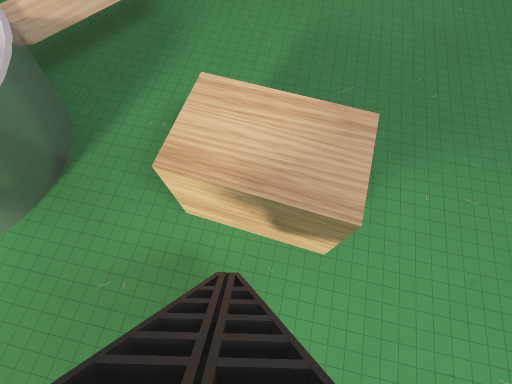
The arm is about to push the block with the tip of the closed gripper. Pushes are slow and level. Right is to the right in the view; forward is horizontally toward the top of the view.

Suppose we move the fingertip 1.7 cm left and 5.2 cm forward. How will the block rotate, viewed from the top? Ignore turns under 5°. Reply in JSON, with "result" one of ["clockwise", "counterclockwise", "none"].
{"result": "clockwise"}

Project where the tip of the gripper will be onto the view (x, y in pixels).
(196, 172)
